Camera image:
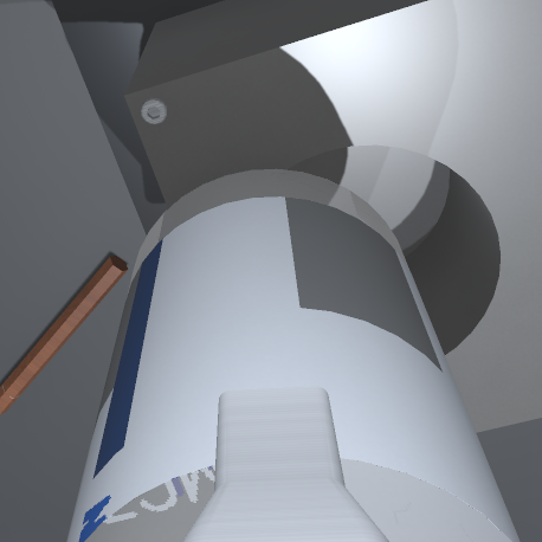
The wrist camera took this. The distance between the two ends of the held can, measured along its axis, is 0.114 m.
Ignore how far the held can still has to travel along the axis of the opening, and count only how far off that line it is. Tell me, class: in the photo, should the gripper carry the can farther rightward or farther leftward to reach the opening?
It should carry it farther rightward.
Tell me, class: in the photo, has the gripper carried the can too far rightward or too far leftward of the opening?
It has carried it too far leftward.
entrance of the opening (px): (363, 270)
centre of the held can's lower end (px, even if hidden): (269, 292)
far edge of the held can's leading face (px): (289, 398)
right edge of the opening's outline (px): (500, 250)
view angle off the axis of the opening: 31°
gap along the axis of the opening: 9 mm
